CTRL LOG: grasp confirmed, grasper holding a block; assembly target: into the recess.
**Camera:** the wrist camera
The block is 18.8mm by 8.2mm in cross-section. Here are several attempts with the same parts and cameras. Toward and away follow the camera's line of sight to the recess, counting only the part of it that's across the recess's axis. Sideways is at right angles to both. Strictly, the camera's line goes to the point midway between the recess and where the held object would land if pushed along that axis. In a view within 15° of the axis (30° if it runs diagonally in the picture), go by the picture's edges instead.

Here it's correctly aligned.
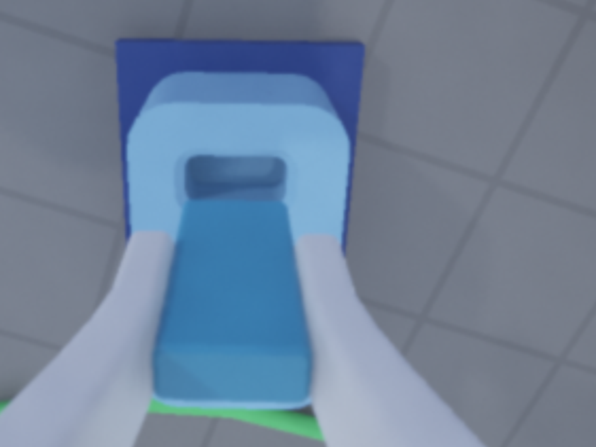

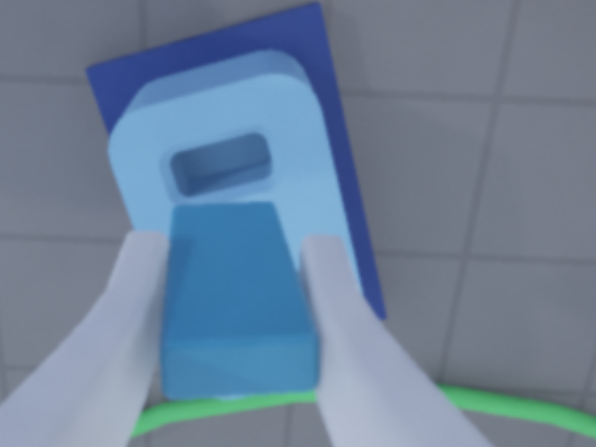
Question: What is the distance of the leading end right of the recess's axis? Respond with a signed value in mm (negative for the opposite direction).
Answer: 1.3
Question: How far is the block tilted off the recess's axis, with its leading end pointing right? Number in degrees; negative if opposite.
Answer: -4
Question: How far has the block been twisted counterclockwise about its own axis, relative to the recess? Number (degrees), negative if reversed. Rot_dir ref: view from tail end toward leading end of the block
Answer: -14
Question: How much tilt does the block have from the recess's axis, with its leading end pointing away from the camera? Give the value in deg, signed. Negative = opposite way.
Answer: 2
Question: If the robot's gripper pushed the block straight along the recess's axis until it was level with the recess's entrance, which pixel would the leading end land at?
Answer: (226, 181)
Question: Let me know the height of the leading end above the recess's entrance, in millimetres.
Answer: 21.4 mm

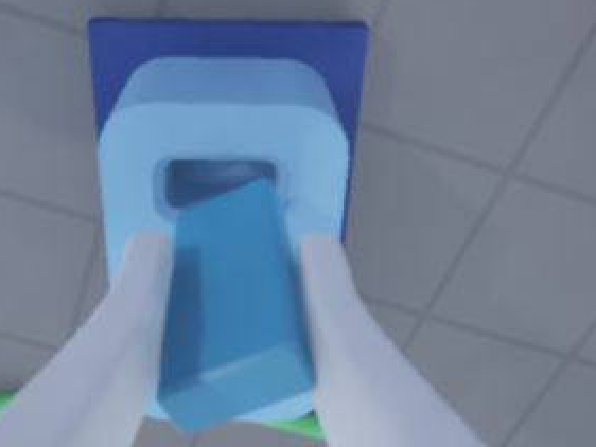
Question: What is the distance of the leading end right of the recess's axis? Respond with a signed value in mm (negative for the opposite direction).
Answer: 1.7
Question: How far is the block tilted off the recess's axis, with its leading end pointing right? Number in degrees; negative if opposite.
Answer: -2
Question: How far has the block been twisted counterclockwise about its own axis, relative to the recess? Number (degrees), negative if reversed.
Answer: 26
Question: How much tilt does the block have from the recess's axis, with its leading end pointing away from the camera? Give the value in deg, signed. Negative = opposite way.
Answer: 0
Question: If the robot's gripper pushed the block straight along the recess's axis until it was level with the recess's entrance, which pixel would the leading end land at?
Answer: (229, 200)
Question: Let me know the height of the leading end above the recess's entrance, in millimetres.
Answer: 4.7 mm

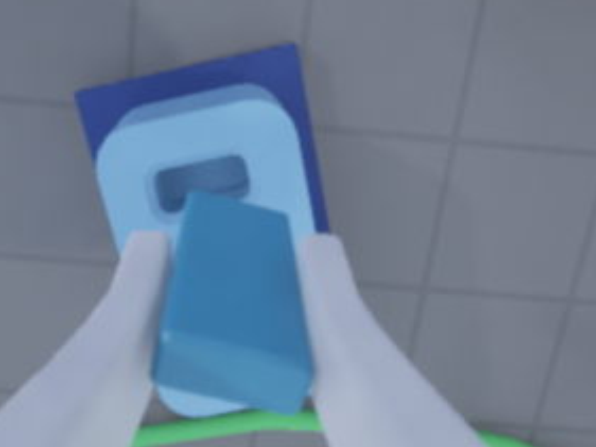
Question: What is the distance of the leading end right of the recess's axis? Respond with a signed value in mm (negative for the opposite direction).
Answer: 6.3
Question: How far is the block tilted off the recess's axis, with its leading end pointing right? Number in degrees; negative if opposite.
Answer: 3
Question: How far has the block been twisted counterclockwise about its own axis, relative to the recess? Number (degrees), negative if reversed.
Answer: -27
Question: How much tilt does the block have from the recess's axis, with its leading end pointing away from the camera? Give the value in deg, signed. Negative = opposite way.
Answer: -6
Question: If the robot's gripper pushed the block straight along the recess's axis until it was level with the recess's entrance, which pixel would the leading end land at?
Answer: (230, 179)
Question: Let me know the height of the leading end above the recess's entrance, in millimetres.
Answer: 28.3 mm

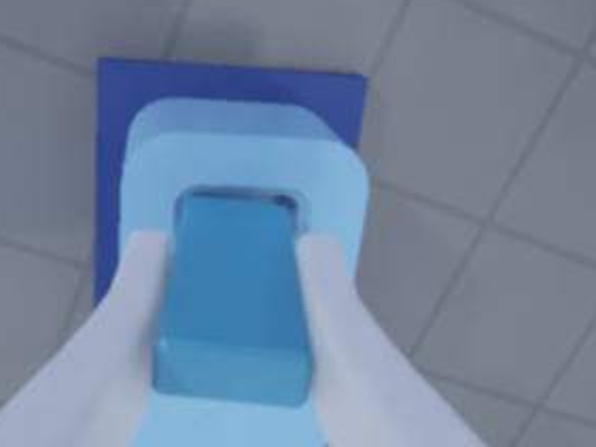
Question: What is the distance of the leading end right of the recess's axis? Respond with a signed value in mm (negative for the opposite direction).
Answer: -1.0
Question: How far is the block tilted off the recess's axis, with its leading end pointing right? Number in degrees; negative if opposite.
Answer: 7
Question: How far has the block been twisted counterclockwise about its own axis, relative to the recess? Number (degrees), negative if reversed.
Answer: -2
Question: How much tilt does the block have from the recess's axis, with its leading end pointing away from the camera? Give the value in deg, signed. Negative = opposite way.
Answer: 0
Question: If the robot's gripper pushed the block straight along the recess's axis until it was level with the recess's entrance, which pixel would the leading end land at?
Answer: (234, 217)
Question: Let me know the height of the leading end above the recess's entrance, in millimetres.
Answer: 1.3 mm

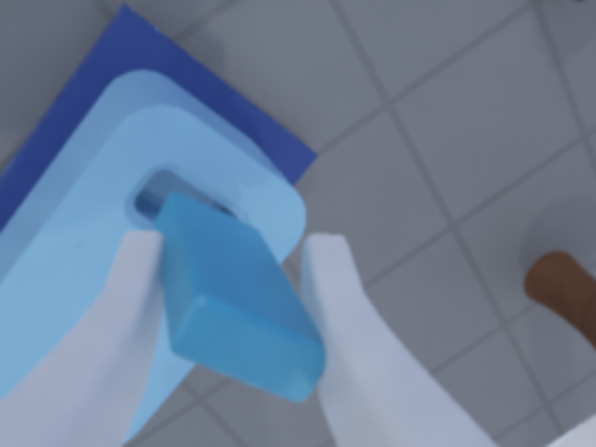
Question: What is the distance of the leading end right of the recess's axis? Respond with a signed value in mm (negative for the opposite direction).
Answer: 2.3
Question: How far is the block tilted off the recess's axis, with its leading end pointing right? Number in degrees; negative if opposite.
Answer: 2
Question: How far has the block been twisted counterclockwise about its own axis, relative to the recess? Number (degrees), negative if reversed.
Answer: 10
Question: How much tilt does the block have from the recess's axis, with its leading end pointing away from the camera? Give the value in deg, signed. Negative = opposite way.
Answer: 8
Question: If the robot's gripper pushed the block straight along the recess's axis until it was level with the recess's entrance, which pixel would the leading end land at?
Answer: (197, 206)
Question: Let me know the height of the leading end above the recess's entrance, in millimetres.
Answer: 10.1 mm

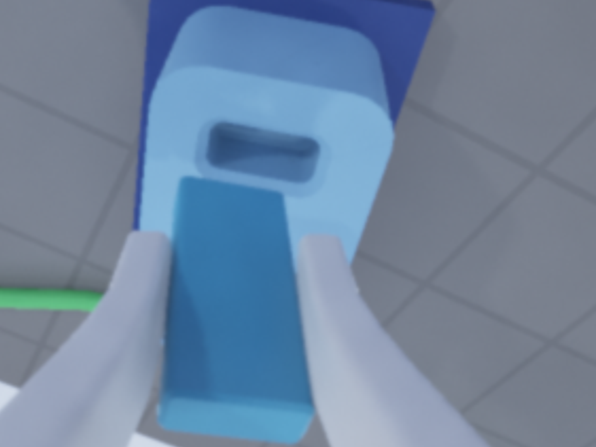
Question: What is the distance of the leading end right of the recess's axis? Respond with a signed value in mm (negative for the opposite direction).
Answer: -4.8
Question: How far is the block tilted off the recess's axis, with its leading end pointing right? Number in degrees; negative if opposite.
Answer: -7
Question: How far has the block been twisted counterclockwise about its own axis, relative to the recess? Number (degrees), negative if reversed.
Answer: -5
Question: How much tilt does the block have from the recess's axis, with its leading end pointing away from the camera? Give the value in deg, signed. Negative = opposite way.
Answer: 0
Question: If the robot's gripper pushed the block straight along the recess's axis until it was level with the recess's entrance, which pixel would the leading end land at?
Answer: (235, 163)
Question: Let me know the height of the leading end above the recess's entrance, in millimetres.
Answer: 11.6 mm

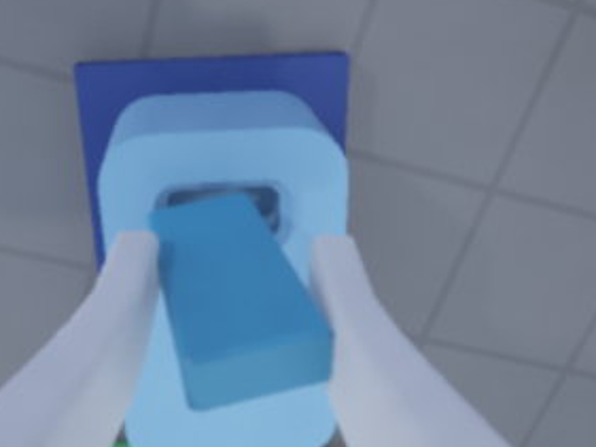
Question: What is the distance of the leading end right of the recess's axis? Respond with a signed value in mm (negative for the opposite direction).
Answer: -4.3
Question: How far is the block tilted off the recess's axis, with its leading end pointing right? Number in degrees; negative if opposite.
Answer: -8
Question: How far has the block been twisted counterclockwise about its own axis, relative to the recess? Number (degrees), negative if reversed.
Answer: 6
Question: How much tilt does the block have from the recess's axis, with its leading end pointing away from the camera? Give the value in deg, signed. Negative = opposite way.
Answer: -1
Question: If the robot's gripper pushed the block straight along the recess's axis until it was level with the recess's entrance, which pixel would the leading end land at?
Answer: (199, 216)
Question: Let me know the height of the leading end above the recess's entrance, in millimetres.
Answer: 1.8 mm
